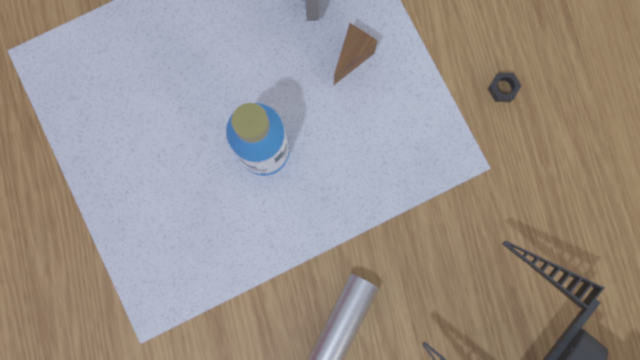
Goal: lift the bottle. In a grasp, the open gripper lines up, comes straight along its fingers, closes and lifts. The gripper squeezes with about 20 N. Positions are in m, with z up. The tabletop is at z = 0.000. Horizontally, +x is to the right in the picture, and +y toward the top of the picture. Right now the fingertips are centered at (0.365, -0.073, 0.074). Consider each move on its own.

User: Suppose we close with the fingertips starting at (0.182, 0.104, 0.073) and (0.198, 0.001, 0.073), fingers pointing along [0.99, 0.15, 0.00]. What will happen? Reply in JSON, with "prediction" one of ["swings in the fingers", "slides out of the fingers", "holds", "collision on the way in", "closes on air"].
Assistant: {"prediction": "holds"}

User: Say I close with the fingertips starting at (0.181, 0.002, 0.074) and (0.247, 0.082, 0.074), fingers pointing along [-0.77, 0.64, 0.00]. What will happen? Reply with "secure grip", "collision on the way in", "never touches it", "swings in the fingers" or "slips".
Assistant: never touches it

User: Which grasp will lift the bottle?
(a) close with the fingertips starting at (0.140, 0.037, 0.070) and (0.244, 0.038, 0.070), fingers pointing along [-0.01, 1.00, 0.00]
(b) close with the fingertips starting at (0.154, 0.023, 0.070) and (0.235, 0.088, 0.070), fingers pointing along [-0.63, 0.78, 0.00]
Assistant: (b)

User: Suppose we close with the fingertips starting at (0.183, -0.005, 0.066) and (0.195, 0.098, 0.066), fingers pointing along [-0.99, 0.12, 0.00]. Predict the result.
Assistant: It's held firmly, and lifts cleanly.

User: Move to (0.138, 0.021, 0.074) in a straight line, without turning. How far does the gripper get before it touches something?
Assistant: About 0.204 m

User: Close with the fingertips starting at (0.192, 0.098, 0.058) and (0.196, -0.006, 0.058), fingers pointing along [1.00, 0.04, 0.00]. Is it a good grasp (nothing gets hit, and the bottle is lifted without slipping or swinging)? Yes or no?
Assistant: Yes

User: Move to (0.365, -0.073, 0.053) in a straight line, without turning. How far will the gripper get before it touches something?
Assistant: All the way

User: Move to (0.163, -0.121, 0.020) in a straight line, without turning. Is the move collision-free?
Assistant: No
